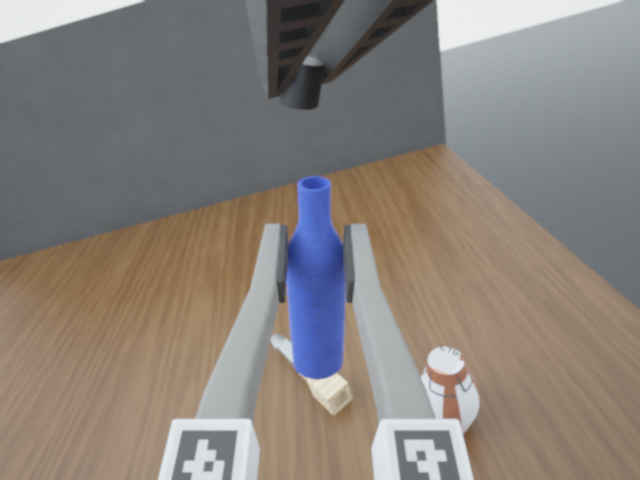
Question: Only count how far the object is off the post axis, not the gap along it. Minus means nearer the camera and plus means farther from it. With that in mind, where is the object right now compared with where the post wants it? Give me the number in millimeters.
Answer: +19 mm
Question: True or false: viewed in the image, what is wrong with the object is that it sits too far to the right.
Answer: False
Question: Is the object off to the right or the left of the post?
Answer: It's off to the left.
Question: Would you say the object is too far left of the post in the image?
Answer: Yes
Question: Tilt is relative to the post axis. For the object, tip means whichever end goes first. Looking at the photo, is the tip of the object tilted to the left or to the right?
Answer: To the left.
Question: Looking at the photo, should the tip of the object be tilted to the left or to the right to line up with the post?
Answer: To the right.
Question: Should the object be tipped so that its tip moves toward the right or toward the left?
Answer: Its tip should move toward the right.
